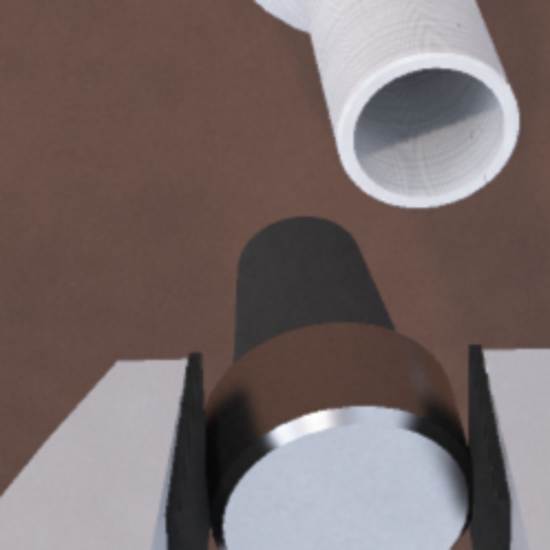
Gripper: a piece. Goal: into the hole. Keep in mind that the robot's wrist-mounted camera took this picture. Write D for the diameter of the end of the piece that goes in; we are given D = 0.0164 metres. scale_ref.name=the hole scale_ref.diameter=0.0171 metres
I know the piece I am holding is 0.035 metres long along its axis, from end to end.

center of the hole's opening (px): (429, 134)
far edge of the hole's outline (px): (443, 194)
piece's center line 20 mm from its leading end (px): (324, 398)
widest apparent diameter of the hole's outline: 155 px
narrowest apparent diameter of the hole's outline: 126 px
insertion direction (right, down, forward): [-0.19, -0.56, 0.80]
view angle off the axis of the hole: 34.7°
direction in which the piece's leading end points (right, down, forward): [-0.19, -0.56, 0.80]
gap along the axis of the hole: 0.0194 m
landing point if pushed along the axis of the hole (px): (279, 160)
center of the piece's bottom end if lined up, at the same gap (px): (462, 237)
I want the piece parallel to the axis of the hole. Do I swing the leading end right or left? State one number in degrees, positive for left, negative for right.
0.0
